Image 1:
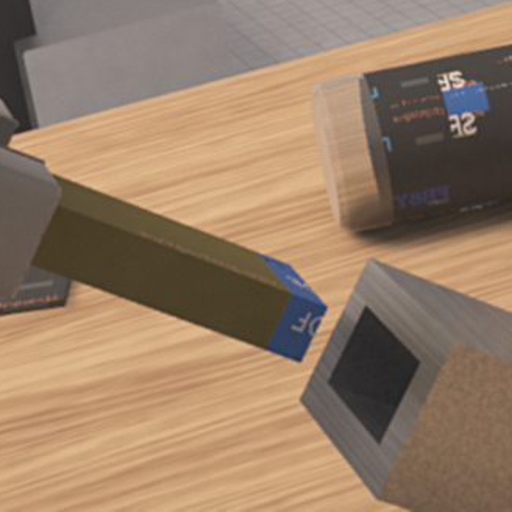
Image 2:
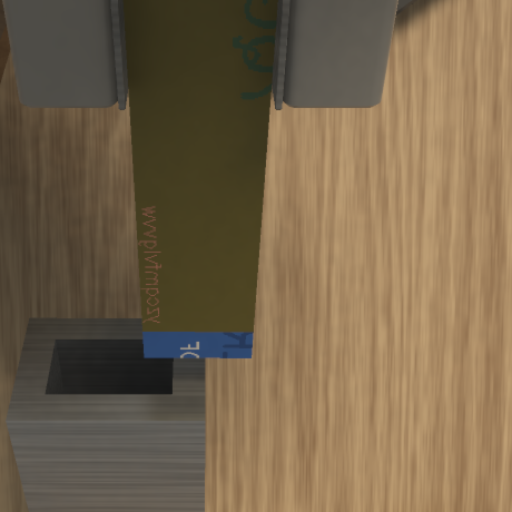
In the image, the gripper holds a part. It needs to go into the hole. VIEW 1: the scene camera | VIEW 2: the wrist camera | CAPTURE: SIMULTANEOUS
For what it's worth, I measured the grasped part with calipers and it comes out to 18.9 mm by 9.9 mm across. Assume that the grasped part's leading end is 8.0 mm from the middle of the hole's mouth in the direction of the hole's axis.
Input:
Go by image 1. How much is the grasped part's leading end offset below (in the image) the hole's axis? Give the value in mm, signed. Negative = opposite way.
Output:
-4.6
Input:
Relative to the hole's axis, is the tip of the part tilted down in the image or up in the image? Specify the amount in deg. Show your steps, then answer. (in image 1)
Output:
Tip at [295, 312]
30 mm back along its center line: [130, 250]
If it were straight, that would be at [130, 251]
The difference has a component of 0.8 px up in the image
At about 6.54 px/mm, that's 0.8 / 6.54 = 0.1 mm
Its rear end leans asin(0.1 / 30) = 0° that way
=> 0 deg
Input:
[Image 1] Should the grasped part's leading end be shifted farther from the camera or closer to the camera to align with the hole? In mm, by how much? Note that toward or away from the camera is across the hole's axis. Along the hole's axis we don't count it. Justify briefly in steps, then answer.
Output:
Image 1: tip at [295, 312], hole at [372, 372]
Image 2: tip at [197, 338], hole at [111, 366]
Let g be the gap along the axis, d the offset away from image 1's camera, and s the offset downward in image 1
s ≈ -4.6 mm
In image 1 it looks 14.4 mm out along the axis: 0.88 g + 0.48 d = 14.4
In image 2 it looks 15.9 mm across the axis (right is positive): 1.0 d - 0.09 s = 15.9
Solving: g = 7.9 mm, d = 15.5 mm
=> closer, 15.5 mm
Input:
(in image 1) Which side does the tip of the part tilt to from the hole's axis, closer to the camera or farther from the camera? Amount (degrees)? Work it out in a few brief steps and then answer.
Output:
Tip at [295, 312]
30 mm back along its center line: [130, 250]
If it were straight, that would be at [130, 251]
The difference has a component of 0.2 px farther from the camera
At about 2.34 px/mm, that's 0.2 / 2.34 = 0.1 mm
Its rear end leans asin(0.1 / 30) = 0° that way
=> 0 deg
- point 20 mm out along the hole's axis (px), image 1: [260, 332]
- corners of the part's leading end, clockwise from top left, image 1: [290, 264], [329, 307], [301, 363], [264, 318]
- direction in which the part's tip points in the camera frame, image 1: [0.87, 0.36, 0.35]
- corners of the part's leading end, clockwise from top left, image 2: [146, 319], [249, 320], [251, 359], [144, 358]
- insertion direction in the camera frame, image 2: [0.00, 0.74, 0.67]
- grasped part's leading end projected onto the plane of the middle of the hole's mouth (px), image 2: [197, 368]
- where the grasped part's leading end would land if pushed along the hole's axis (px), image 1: [338, 328]
